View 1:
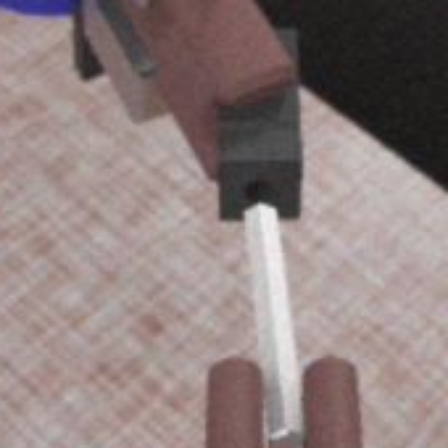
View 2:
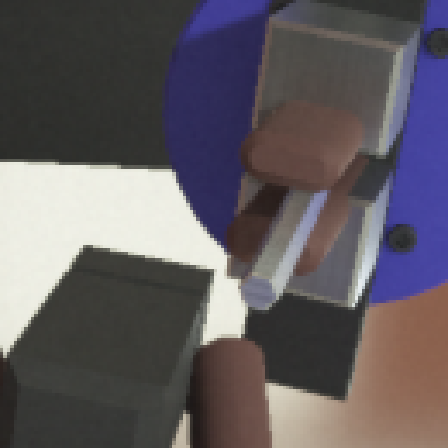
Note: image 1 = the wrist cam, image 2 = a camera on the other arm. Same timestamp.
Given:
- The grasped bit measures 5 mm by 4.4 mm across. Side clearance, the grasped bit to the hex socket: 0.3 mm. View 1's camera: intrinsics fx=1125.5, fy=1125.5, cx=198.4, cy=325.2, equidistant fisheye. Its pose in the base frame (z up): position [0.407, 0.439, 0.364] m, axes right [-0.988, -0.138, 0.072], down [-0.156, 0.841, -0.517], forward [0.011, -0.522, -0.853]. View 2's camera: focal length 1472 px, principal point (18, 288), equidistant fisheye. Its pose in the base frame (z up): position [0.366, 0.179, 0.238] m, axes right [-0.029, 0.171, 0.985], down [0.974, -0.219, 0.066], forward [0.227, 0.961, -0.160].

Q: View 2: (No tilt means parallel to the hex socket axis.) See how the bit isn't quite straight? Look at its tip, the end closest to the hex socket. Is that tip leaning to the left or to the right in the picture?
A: Left
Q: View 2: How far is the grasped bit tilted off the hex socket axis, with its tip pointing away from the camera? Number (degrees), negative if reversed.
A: 5
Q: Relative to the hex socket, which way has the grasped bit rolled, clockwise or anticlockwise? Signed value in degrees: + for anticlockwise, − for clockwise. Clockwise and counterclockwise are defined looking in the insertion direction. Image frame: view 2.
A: 3
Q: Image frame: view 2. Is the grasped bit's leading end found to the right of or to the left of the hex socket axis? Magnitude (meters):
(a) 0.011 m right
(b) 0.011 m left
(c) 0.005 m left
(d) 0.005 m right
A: a
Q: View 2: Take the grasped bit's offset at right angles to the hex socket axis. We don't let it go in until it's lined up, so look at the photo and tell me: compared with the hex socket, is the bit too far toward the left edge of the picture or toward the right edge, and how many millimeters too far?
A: Toward the right edge, 11 mm
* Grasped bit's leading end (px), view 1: (259, 215)
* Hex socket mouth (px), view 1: (260, 191)
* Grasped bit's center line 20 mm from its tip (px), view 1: (273, 323)
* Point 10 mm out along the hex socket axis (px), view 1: (260, 240)
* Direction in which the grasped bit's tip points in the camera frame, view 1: [-0.05, -0.76, 0.65]
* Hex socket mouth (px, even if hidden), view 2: (140, 315)
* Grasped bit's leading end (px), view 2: (258, 292)
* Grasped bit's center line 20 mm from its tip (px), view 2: (288, 233)
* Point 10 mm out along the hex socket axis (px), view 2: (155, 285)
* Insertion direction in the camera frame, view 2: [-0.25, 0.32, -0.91]
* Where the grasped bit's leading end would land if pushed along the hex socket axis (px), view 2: (244, 338)
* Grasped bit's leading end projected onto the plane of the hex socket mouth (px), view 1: (258, 141)
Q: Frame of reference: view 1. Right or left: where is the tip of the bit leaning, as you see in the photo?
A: left
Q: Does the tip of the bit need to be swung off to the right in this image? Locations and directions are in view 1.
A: Yes.
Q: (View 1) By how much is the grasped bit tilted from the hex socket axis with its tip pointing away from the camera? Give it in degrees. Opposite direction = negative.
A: 5
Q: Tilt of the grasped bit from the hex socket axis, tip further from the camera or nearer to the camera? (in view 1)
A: Further
